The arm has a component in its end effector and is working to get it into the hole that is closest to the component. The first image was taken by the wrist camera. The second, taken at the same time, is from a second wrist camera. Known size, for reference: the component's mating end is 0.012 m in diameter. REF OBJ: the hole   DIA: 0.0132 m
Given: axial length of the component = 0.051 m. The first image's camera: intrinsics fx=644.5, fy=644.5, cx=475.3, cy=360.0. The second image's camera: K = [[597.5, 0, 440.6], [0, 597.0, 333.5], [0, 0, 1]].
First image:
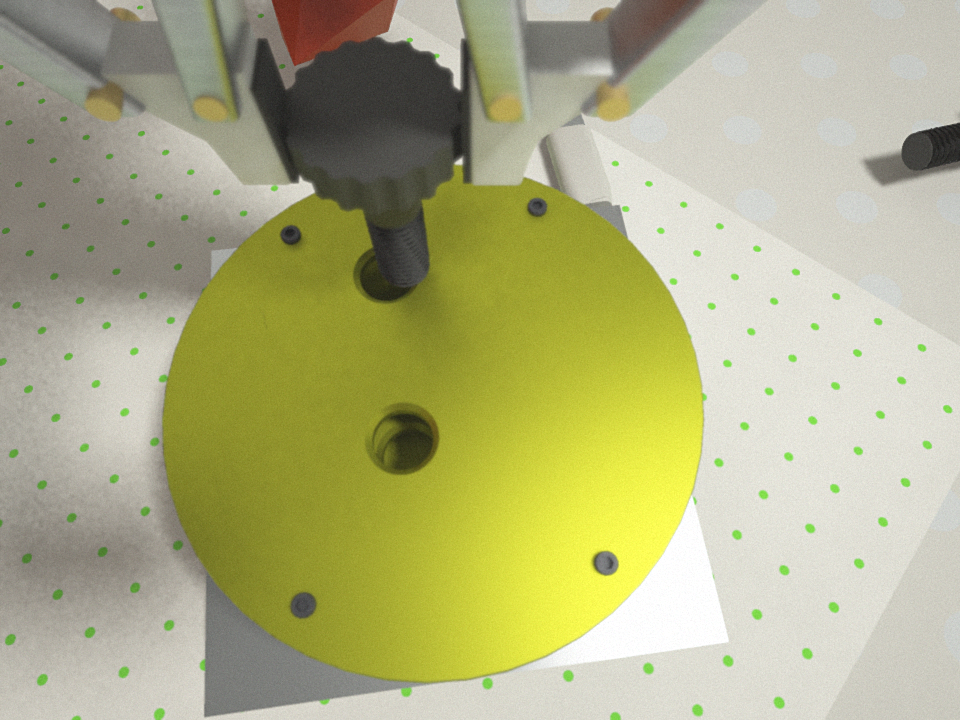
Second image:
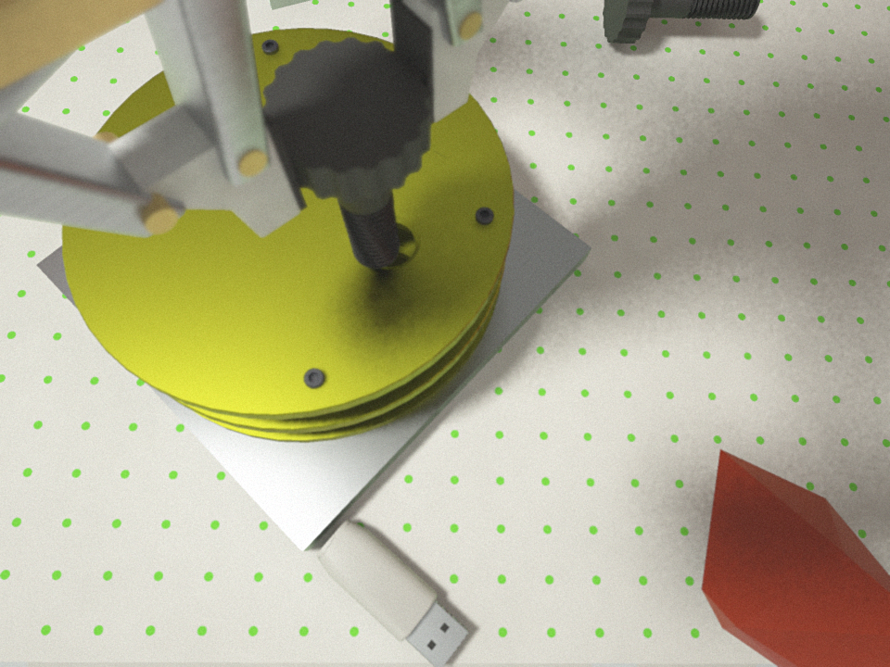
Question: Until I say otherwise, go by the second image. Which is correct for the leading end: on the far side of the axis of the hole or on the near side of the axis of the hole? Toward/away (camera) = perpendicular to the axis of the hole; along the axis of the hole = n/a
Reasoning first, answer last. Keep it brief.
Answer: The second image: leading end at (376,248), hole at (389,241)
The first image: leading end at (404,265), hole at (386,273)
Let g be the gap along the axis, d the offset away from the second image's camera, and s the offset to the right in the second image
s ≈ -3.6 mm
In the second image it looks -1.2 mm out along the axis: 0.5 g + 0.87 d + 0.02 s = -1.2
In the first image it looks 0.7 mm out along the axis: 0.49 g - 0.62 d + 0.61 s = 0.7
Solving: g = 2.5 mm, d = -2.7 mm
=> near side
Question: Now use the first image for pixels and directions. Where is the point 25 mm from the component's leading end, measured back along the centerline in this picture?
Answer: (391,202)
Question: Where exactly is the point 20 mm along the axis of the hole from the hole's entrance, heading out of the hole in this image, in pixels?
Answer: (374,226)
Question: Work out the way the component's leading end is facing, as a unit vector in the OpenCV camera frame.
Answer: [0.00, 0.35, 0.94]
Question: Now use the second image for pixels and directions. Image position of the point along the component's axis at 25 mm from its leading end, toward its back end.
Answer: (364,190)
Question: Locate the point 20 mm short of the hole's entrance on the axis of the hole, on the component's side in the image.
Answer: (382,196)
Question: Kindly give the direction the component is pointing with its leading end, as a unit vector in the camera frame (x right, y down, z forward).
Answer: [0.00, 0.35, 0.94]
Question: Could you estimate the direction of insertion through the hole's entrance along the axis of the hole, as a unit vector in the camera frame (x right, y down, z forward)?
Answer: [0.00, 0.35, 0.94]
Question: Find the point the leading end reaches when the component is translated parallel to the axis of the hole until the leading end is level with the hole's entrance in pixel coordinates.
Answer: (377,253)
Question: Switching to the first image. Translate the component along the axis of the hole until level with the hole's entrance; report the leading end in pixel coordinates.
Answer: (405,270)
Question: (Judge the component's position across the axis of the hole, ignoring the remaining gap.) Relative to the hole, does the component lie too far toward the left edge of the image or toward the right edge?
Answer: It lies too far toward the right edge.
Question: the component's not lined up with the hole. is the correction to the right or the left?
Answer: to the left
